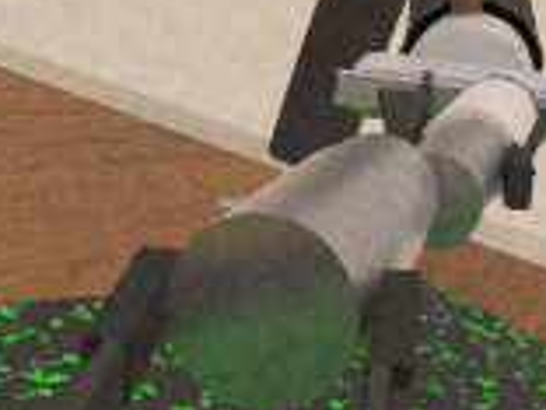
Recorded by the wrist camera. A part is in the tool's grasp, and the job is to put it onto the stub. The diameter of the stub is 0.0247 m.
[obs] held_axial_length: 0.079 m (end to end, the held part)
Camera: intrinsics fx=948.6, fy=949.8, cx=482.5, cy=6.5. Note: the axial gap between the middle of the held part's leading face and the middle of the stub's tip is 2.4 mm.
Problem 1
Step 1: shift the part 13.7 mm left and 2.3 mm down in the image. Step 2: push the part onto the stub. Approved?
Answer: No. That move goes the wrong way. Shift the part 13.7 mm right and 2.3 mm down in the image. Then slide it straight on.
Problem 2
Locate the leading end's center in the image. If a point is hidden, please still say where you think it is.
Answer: [378, 193]
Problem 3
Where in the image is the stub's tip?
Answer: [433, 201]
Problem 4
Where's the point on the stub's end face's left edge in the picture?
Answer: [385, 200]
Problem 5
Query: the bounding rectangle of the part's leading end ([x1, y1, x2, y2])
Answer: [319, 132, 438, 253]
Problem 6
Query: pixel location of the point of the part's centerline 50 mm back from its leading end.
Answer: [314, 257]
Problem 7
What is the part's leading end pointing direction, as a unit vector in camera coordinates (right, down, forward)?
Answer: [0.14, -0.06, 0.99]
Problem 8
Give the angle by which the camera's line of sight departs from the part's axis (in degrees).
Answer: 20°
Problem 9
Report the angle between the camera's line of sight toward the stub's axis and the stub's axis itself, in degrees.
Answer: 18°
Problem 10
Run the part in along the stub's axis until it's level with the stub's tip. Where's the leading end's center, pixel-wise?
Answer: [380, 191]
